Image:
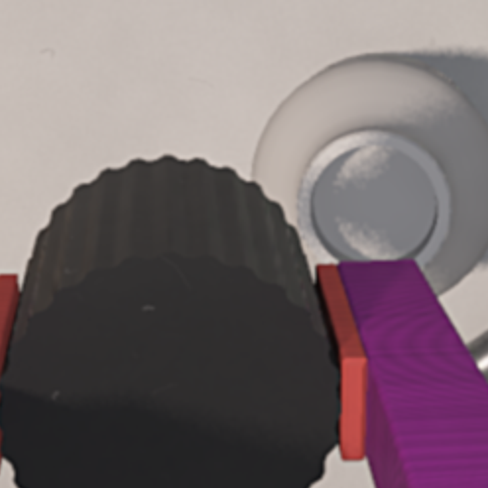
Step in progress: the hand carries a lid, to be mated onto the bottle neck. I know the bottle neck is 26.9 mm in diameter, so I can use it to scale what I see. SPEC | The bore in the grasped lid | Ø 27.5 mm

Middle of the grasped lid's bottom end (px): (168, 290)
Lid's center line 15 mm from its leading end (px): (169, 351)
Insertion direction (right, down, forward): [0.10, -0.04, 0.99]
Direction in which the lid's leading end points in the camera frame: [-0.08, -0.25, 0.96]
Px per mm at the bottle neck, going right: 5.8
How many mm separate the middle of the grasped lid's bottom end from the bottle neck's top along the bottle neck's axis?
Can't tell exactly when looking along the axis: probably 70 to 94 mm. A look from the side would settle it.
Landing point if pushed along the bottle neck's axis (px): (248, 193)
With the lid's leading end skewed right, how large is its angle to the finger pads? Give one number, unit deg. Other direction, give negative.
0.0
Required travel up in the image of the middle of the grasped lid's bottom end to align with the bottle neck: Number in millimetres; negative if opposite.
-2.4
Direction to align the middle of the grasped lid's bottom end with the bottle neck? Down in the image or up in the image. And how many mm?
2.4 mm down
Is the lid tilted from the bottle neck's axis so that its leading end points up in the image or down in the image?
Up
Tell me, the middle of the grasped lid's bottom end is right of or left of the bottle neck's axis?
Left
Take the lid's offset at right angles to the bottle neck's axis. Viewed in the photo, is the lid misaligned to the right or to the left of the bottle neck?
Left
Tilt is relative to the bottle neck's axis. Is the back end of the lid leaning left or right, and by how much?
Right, 10.1°
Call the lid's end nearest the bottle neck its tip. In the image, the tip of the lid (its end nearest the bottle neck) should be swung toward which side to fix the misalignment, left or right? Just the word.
right
